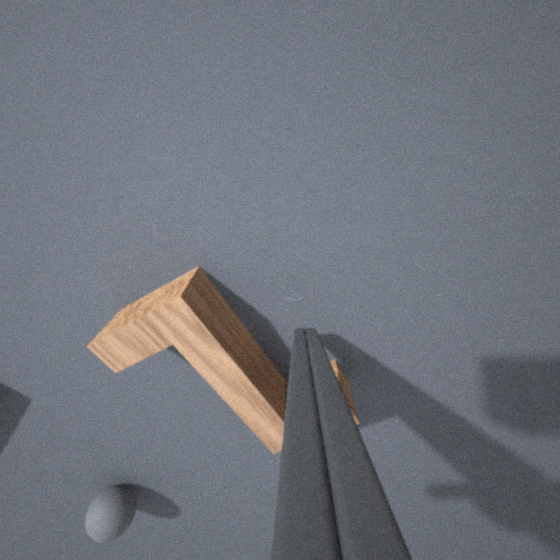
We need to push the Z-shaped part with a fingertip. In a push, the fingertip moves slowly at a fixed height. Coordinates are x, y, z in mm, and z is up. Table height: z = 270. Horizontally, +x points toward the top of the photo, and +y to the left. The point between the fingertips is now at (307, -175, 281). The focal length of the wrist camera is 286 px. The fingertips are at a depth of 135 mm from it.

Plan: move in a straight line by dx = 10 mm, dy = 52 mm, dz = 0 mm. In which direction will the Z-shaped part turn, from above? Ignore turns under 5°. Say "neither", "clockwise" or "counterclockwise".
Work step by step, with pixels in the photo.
The push goes from (304, 331) to (190, 313).
In the photo, it goes mostly left.
The center of mass is at (238, 365). Projected to the push's height, it's at (239, 360).
The push's line passes above the center of mass.
Pushing left, above the center of mass, turns it counterclockwise.
Answer: counterclockwise

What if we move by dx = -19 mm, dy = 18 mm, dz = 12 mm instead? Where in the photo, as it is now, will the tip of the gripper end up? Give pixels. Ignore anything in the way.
(265, 380)
